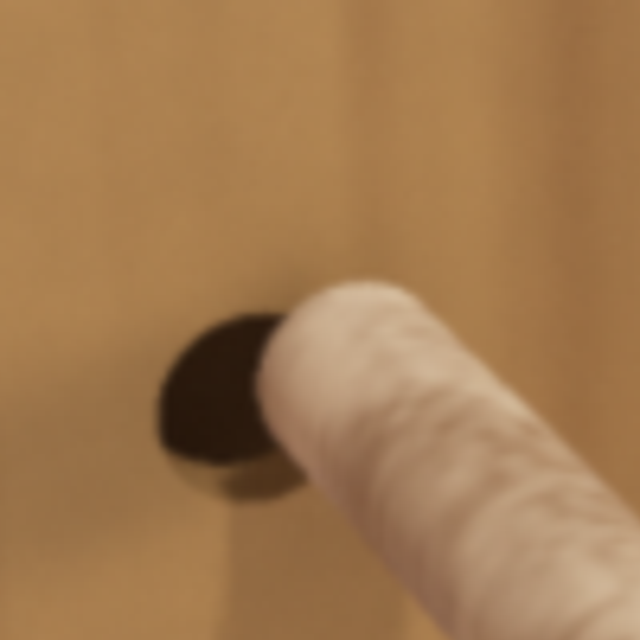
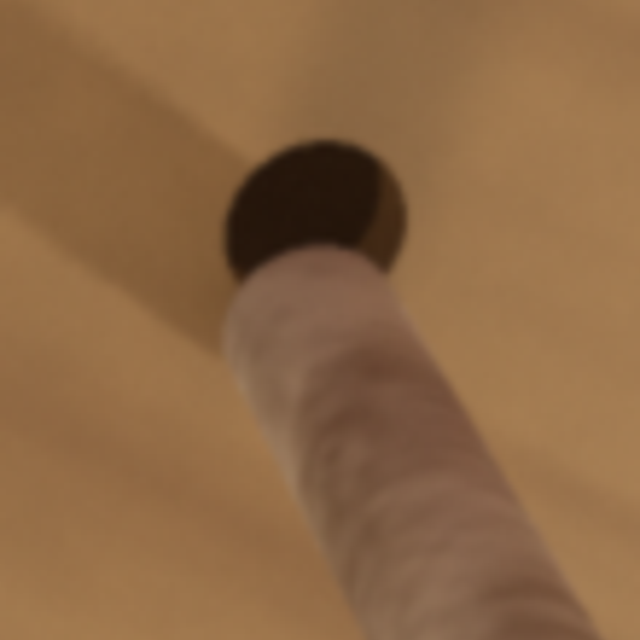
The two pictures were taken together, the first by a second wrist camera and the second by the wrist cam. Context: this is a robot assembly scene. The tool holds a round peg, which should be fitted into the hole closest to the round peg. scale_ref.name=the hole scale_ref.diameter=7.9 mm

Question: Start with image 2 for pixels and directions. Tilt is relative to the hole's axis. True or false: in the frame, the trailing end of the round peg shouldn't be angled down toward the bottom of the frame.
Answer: True
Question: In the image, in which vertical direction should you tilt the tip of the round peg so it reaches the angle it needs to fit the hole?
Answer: Down
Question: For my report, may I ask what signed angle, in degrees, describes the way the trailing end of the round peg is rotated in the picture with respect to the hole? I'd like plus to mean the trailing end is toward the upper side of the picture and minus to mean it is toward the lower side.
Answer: -2°
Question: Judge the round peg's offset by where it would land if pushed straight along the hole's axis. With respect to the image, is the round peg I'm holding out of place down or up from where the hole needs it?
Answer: down
